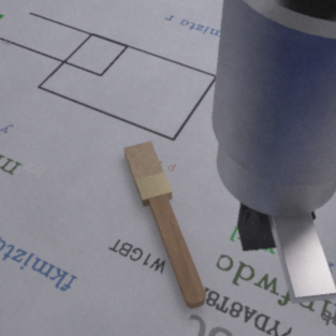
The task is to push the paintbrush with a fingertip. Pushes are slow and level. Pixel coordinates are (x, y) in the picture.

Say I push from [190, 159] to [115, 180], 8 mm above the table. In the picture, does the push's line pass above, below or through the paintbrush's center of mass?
Above it

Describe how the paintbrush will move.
It slides, and turns counterclockwise by about 30° (seen from above).
